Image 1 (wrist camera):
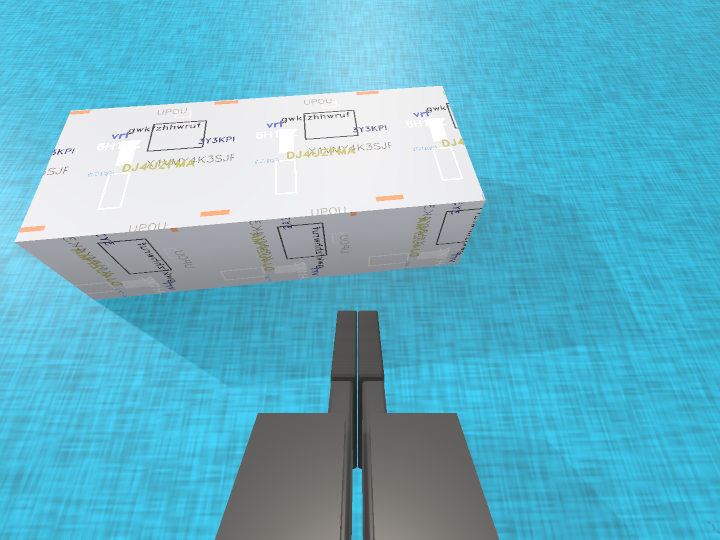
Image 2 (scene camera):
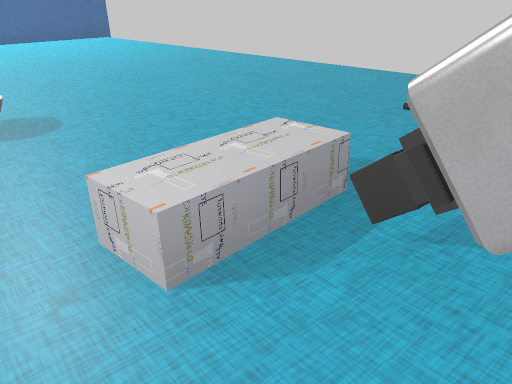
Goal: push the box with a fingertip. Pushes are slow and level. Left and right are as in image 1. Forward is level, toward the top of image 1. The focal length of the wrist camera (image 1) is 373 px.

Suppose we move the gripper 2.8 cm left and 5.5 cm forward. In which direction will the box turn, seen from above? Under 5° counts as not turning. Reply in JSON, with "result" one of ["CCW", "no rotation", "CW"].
{"result": "no rotation"}

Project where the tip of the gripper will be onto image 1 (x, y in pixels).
(281, 204)

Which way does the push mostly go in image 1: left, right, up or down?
up

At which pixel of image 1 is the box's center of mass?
(272, 190)

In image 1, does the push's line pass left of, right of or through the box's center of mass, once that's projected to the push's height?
Through it

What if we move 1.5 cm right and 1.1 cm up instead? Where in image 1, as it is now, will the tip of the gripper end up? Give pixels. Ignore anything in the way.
(413, 337)

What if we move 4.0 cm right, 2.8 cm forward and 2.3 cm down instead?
(463, 298)

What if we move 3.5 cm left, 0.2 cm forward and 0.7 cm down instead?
(244, 352)

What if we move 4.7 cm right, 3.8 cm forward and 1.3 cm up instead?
(507, 218)

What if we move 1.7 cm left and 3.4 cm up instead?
(275, 298)
